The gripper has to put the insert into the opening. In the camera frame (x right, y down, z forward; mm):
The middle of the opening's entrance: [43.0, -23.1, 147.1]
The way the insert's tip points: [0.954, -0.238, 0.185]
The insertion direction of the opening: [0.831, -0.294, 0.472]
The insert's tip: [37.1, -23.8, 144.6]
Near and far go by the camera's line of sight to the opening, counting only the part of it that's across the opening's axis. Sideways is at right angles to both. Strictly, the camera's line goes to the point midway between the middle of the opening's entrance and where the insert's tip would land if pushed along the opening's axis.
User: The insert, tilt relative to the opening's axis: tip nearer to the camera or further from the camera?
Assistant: Nearer
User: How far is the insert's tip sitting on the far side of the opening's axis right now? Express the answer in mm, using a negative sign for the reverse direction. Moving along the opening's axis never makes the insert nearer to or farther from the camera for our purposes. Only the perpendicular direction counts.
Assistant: +0.6
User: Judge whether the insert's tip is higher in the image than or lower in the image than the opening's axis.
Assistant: Higher
